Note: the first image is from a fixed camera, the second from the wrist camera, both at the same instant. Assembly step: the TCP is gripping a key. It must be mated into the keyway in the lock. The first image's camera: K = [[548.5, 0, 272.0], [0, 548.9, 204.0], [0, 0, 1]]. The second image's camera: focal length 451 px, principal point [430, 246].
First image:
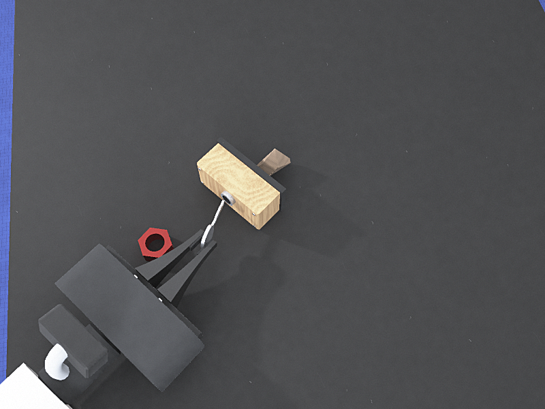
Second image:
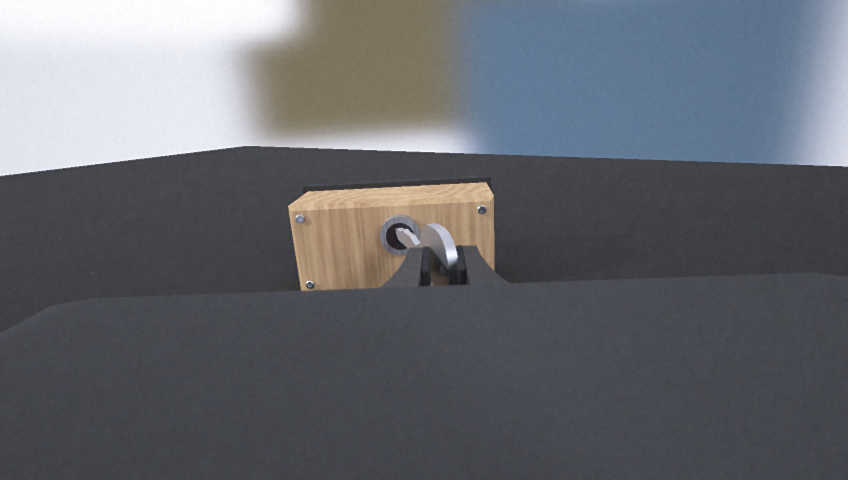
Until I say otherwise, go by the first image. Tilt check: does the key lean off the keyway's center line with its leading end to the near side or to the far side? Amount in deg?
8° to the far side
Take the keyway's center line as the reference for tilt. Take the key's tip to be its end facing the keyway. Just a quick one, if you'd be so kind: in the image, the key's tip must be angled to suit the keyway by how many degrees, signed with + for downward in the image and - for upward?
+21°
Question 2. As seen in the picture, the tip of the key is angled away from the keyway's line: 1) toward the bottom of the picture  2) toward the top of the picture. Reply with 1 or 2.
2
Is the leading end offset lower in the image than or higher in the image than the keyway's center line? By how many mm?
1.4 mm higher
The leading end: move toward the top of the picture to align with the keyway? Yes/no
no
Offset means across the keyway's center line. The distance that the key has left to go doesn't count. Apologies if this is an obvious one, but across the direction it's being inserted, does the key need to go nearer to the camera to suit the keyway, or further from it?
further
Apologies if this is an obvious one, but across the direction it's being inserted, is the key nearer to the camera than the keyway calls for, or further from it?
nearer
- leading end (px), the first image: [223, 200]
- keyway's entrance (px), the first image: [226, 199]
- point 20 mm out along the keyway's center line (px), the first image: [213, 212]
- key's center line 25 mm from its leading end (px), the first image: [214, 220]
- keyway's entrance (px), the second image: [399, 236]
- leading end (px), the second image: [398, 230]
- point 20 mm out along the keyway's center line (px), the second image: [395, 251]
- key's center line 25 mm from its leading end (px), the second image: [418, 246]
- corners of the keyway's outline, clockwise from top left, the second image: [396, 229], [402, 229], [403, 243], [397, 243]
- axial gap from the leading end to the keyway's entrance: 4.2 mm
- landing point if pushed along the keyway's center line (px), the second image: [399, 227]
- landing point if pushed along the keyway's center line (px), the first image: [226, 198]
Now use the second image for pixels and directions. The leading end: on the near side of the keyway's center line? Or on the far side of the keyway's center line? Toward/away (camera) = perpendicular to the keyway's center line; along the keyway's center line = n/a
near side
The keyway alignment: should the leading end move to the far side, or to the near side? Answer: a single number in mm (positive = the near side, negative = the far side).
-3.8
